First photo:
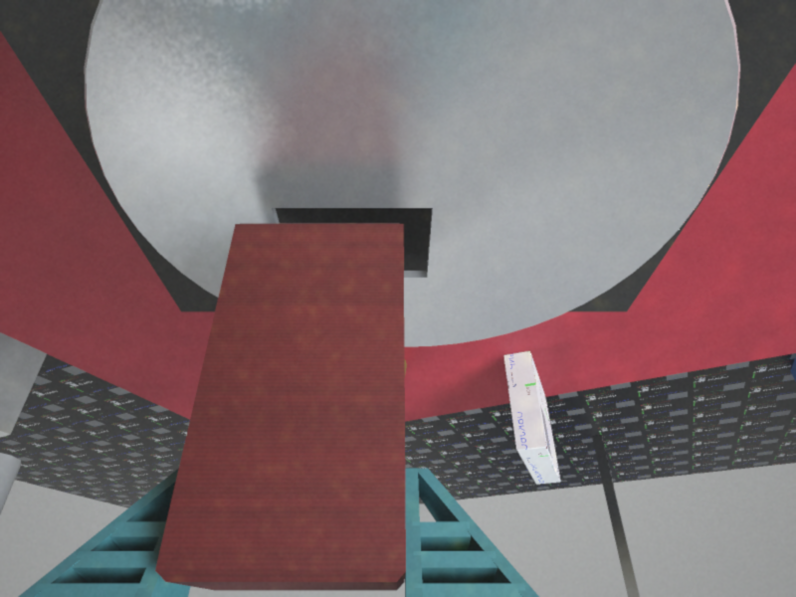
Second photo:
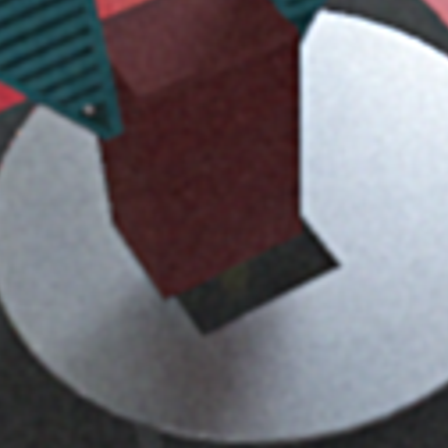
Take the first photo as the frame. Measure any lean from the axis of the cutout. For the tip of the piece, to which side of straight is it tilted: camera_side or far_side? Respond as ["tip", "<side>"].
["tip", "camera_side"]
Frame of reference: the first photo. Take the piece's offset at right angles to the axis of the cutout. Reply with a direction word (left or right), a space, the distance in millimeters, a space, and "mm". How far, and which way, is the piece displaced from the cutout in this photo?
left 6.2 mm
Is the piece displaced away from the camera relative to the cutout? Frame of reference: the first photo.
No
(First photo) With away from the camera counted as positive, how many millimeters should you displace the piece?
4.9 mm
